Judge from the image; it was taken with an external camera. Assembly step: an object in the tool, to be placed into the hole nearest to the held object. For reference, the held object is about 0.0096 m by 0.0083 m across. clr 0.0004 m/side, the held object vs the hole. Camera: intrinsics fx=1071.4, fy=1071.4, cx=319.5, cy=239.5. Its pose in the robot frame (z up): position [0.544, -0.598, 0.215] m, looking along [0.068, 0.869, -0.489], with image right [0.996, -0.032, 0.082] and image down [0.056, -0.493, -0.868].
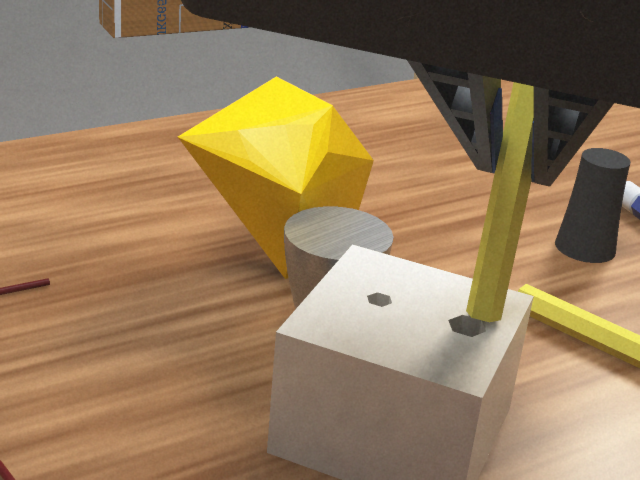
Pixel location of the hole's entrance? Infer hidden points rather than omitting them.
(467, 325)
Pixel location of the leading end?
(483, 315)
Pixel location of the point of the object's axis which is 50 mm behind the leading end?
(522, 132)
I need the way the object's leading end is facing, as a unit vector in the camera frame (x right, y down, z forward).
[-0.16, 0.95, 0.27]
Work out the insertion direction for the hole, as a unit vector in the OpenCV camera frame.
[-0.08, 0.87, 0.49]
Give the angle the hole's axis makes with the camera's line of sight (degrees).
57.3°
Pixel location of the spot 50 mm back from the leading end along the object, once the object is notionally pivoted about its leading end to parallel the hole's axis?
(515, 144)
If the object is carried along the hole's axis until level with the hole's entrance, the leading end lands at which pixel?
(482, 319)
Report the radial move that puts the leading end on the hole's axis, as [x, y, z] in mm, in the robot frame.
[-4.8, -3.5, 0.0]
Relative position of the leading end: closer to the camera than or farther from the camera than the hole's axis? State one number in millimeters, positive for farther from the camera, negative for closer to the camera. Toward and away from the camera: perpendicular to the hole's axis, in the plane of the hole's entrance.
+4.6
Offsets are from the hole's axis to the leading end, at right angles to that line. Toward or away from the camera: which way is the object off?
Away from the camera
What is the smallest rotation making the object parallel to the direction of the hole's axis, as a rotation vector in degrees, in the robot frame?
[13, -5, 0]
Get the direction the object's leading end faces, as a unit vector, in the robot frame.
[-0.08, -0.22, -0.97]
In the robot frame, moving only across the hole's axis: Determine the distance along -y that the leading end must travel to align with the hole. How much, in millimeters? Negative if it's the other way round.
+3.5
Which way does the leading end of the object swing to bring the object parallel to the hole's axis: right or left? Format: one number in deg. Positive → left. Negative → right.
-1.4
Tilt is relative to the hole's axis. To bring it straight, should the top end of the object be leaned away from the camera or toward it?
Lean it 13.8 degrees toward the camera.
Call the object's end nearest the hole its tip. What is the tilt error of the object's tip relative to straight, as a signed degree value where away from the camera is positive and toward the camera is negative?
-13.8°
